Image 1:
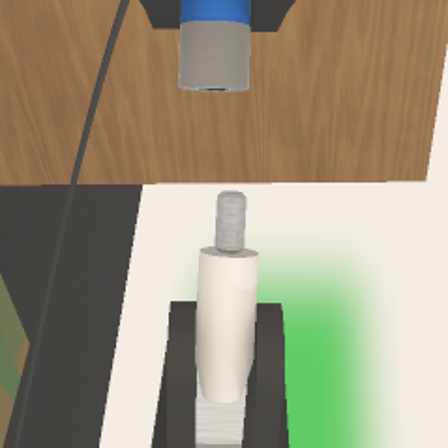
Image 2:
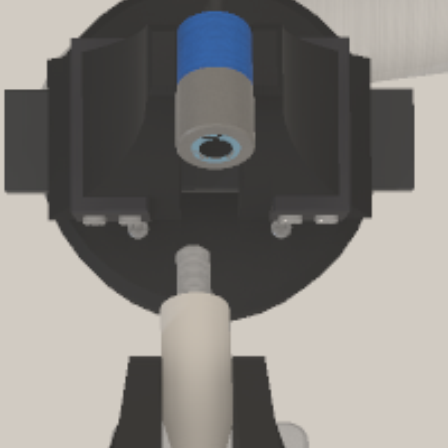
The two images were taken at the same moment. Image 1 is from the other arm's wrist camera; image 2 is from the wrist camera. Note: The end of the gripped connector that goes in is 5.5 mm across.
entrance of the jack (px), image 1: (213, 89)
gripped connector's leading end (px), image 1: (232, 192)
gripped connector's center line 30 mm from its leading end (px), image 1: (223, 355)
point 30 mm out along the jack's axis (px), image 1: (208, 250)
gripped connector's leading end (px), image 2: (192, 251)
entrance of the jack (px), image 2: (215, 148)
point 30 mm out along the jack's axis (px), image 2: (218, 306)
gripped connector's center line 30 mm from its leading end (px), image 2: (198, 417)
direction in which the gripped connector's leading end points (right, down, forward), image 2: [-0.03, -0.89, 0.46]
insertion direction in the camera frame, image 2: [-0.01, -0.91, 0.42]
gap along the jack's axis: 19 mm
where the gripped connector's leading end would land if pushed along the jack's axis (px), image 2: (192, 153)
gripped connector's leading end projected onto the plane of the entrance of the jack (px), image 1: (234, 89)
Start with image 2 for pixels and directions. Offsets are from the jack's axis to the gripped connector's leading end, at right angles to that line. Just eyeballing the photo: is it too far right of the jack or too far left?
It's too far left.
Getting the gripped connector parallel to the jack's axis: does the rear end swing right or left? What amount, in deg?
left, 1°
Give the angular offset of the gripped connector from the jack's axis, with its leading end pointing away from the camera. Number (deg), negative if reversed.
+2
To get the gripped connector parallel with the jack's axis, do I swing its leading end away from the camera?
no
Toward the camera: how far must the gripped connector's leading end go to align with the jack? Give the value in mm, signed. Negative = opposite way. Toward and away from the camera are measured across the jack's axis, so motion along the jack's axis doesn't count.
+1
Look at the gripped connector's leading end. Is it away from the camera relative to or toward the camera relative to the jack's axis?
away
